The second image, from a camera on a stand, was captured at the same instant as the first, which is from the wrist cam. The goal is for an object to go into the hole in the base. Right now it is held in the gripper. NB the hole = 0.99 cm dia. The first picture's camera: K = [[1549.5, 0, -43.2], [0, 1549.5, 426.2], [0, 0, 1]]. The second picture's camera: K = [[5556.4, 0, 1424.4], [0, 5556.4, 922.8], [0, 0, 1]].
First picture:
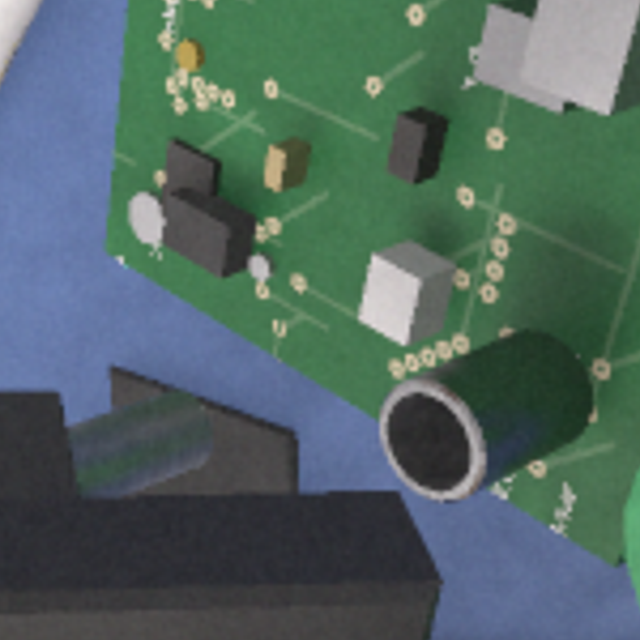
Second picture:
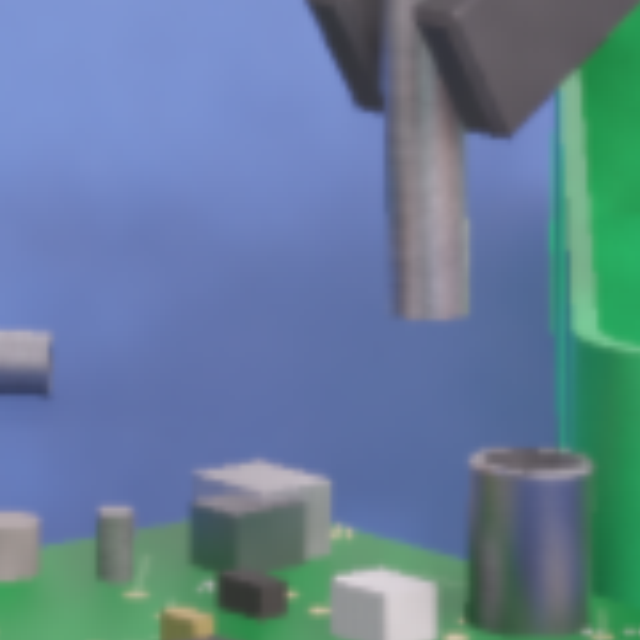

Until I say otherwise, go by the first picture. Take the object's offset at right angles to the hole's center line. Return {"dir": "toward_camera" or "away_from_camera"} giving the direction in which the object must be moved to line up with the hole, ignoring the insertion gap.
{"dir": "toward_camera"}
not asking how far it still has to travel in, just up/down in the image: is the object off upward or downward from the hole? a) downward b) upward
b
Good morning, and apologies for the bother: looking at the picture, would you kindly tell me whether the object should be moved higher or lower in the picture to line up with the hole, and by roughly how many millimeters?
Lower, by 10.8 mm
